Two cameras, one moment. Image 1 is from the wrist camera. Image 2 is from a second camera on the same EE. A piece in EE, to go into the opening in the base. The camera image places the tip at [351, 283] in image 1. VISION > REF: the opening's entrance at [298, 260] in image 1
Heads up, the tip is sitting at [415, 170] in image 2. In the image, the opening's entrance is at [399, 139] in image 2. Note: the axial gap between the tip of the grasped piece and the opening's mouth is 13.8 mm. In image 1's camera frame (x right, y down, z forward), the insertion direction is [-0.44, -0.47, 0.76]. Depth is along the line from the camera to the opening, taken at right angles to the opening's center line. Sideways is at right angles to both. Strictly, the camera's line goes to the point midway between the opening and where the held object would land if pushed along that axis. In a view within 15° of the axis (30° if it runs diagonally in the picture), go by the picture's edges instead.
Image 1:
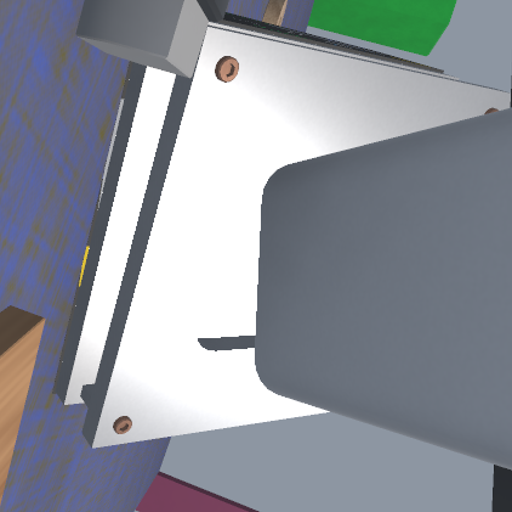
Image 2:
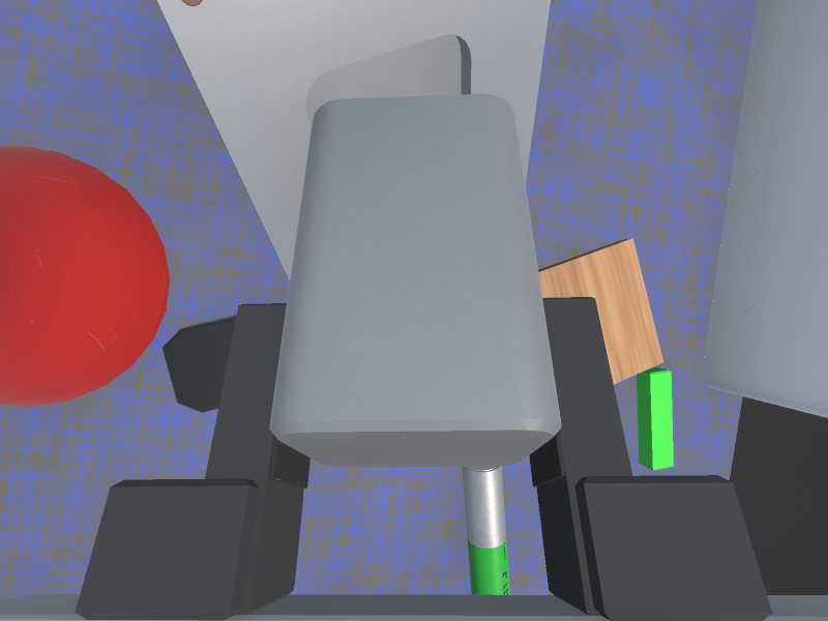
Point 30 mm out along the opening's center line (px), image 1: [415, 340]
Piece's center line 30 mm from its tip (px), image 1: [488, 287]
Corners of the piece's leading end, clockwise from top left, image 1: [265, 168], [439, 187], [430, 387], [255, 388]
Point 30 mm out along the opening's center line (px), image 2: [458, 204]
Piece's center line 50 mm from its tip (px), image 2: [416, 375]
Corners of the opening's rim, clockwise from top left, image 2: [297, 80], [471, 26], [469, 180], [341, 230]
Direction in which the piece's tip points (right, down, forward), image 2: [0.00, -0.90, 0.44]
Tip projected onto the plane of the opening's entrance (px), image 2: [391, 142]
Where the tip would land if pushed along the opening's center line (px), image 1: [302, 250]

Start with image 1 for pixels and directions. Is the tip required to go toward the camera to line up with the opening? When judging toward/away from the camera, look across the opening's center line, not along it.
No

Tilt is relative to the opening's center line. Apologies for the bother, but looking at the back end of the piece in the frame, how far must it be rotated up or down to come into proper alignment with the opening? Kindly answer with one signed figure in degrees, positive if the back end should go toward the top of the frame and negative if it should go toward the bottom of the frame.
-19.6°

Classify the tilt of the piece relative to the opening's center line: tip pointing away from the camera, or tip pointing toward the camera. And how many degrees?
Away, 22.1°

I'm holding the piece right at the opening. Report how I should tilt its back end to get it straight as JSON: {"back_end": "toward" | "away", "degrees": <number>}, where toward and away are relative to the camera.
{"back_end": "away", "degrees": 22.1}
